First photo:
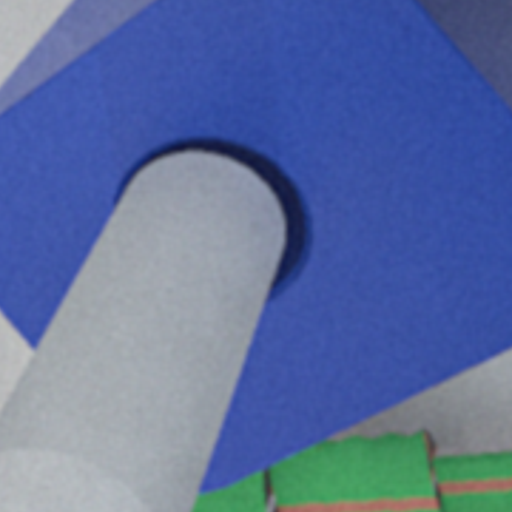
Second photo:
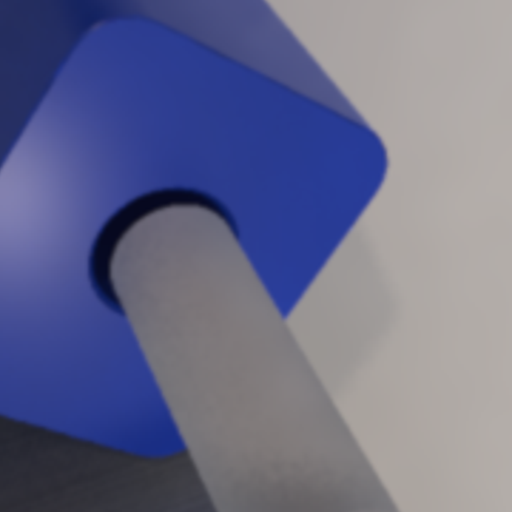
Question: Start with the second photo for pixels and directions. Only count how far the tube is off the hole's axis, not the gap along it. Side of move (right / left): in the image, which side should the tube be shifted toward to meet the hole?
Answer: Left
